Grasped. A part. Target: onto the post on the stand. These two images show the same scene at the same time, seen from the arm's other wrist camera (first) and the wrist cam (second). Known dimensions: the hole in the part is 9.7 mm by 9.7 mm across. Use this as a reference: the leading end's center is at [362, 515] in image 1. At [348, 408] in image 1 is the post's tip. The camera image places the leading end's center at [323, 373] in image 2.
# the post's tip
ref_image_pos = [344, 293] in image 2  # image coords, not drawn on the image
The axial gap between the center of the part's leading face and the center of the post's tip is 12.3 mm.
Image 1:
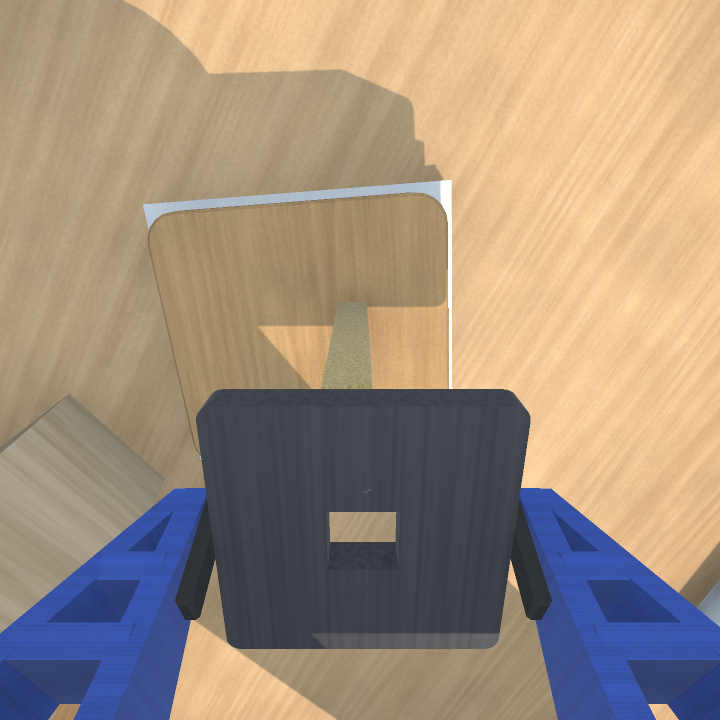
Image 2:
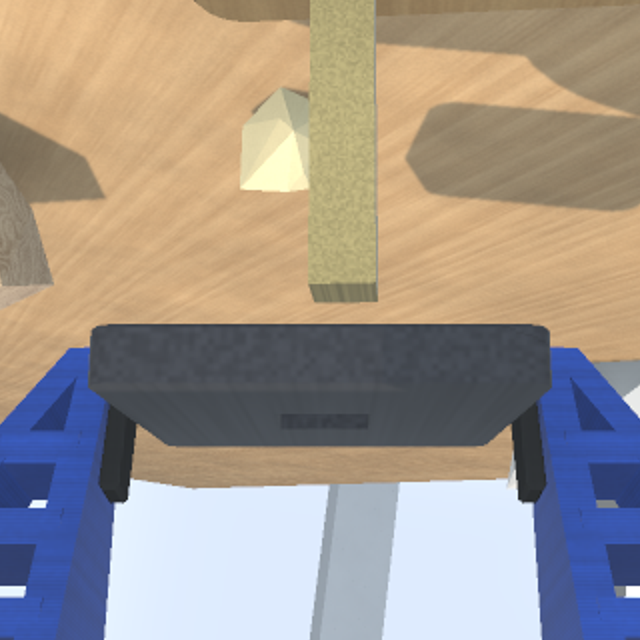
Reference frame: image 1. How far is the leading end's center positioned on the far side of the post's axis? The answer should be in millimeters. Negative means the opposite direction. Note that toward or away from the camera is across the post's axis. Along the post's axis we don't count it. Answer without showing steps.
+11.0
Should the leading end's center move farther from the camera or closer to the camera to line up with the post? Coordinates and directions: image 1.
closer
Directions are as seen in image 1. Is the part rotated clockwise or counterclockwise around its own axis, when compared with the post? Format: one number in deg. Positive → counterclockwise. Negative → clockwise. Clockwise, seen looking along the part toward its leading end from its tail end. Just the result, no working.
-4
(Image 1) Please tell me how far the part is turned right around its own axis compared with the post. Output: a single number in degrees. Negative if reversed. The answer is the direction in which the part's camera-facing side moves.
+4
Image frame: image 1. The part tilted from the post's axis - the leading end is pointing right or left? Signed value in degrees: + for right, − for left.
0
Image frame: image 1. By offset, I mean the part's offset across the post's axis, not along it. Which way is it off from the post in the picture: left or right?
Right
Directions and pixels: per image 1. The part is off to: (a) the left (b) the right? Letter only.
b
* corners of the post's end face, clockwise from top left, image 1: [321, 387], [371, 383], [374, 428], [326, 431]
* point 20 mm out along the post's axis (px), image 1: [344, 482]
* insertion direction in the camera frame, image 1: [0.00, -0.35, 0.94]
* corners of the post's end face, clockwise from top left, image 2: [307, 283], [375, 282], [378, 302], [314, 303]
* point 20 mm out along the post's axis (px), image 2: [344, 456]
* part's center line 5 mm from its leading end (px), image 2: [323, 419]
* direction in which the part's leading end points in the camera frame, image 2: [0.00, -0.98, 0.21]
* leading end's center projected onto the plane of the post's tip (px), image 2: [324, 263]
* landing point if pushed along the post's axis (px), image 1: [362, 466]
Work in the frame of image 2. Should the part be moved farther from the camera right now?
Yes
